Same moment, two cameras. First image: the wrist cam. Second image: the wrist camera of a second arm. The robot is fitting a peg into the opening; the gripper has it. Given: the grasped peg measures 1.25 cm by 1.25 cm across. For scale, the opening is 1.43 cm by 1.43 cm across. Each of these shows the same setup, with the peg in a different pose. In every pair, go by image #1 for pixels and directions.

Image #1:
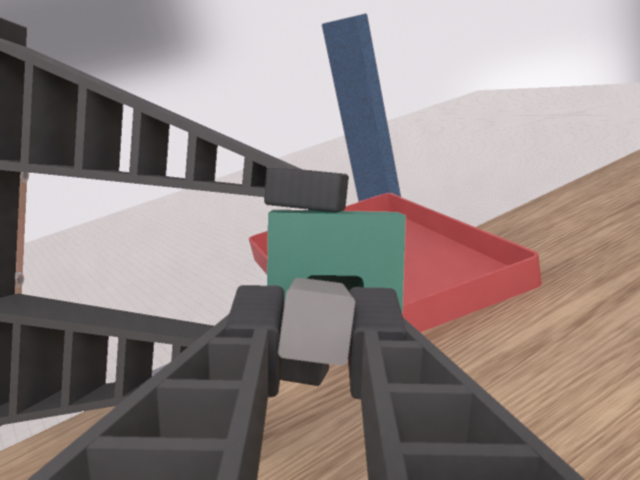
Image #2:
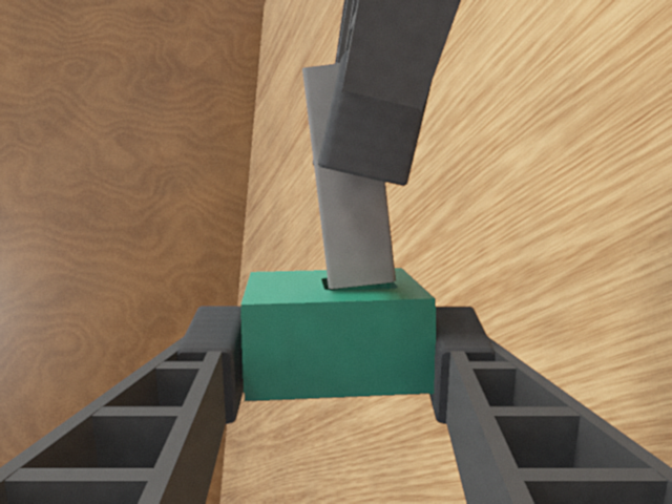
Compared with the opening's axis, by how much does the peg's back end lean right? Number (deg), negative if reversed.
0

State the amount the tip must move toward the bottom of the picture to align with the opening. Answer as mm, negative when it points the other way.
0
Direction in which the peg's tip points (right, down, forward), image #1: [-0.01, 0.01, 1.00]
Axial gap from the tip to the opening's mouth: 2 mm

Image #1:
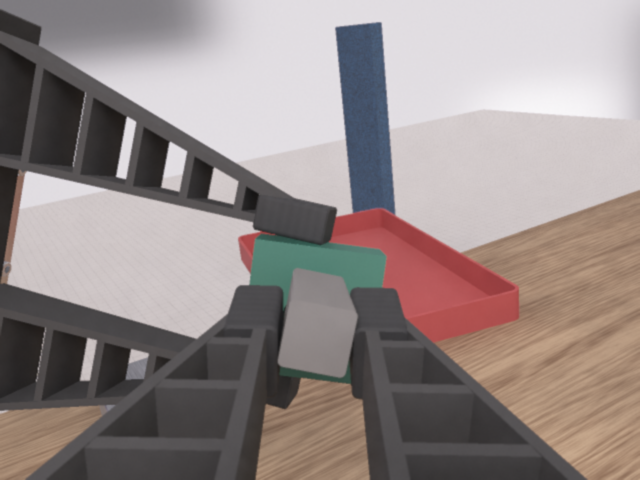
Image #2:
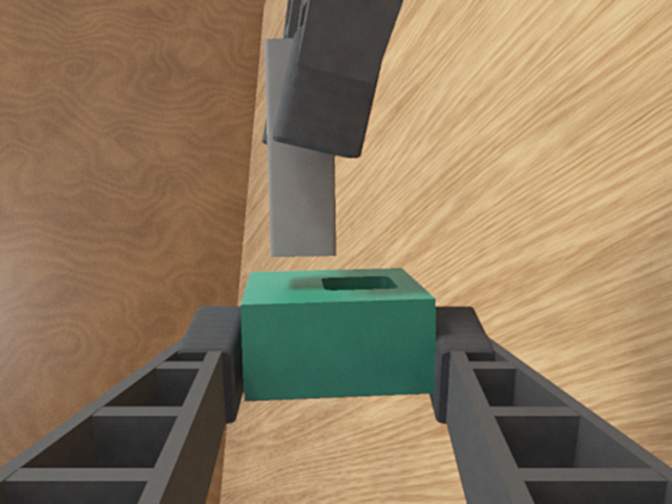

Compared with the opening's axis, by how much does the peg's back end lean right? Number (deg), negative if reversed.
1

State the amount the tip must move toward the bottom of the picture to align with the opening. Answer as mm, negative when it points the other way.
10
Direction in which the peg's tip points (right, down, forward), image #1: [-0.02, -0.10, 0.99]
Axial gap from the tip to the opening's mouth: 6 mm
